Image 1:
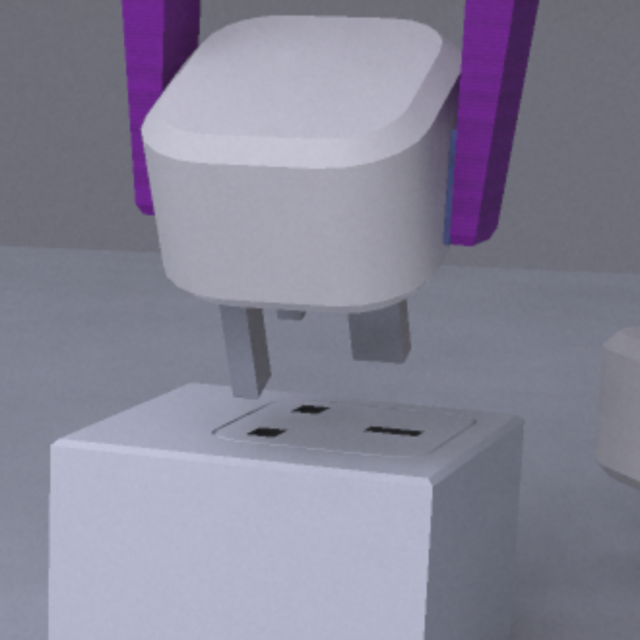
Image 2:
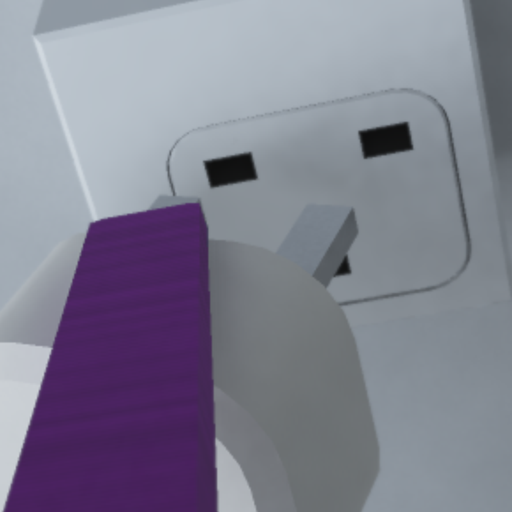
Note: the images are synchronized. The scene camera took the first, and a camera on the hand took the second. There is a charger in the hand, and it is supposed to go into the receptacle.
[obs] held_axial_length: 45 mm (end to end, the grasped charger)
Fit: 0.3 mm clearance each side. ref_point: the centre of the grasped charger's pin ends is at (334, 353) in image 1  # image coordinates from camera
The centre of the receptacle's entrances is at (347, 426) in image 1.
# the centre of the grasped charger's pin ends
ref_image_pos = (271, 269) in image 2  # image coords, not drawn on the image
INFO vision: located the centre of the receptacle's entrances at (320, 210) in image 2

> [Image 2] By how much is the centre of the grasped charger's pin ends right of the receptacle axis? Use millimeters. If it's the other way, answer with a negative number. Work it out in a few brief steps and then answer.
Tip at (271, 269), receptacle at (320, 210)
Gap along the axis ≈ 12.4 mm
Pushed straight in, it lands at (268, 218)
Its miss has a component of 52.2 px left
Scale that way ≈ 7.01 px/mm
Offset = 52.2 / 7.01 = 7.4 mm
Answer: -7.4
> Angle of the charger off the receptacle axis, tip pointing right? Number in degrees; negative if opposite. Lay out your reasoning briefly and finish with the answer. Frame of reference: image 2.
Tip at (271, 269)
10 mm back along its center line: (242, 314)
If it were straight, that would be at (274, 315)
The difference has a component of 31.7 px left
At about 7.73 px/mm, that's 31.7 / 7.73 = 4.1 mm
Its tail end leans asin(4.1 / 10) = 24° that way, so its tip points right
Answer: 24
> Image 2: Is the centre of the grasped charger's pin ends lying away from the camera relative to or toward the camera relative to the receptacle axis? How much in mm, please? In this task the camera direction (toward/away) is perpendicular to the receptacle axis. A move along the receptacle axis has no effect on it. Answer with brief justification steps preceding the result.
Image 2: tip at (271, 269), receptacle at (320, 210)
Image 1: tip at (334, 353), receptacle at (347, 426)
Let g be the gap along the axis, d the offset away from image 2's camera, and s the offset to the right in image 2
s ≈ -7.4 mm
In image 2 it looks 7.1 mm out along the axis: 0.56 g + 0.83 d + 0.03 s = 7.1
In image 1 it looks 10.9 mm out along the axis: 0.98 g - 0.07 d + 0.17 s = 10.9
Solving: g = 12.4 mm, d = 0.4 mm
Answer: away, 0.4 mm
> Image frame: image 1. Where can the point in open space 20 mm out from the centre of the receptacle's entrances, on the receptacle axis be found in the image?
(353, 297)
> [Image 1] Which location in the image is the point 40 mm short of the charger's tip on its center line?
(306, 110)
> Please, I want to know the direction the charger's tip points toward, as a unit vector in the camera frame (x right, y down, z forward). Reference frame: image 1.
[0.10, 0.77, 0.63]
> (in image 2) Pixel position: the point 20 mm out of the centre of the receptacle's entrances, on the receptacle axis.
(330, 296)
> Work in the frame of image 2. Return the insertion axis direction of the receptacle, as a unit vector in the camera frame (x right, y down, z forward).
[0.05, -0.47, 0.88]
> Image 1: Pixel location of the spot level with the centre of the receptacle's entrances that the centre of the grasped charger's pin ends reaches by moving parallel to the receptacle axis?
(330, 434)
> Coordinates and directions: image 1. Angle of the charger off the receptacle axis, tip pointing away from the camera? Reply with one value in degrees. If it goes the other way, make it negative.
23
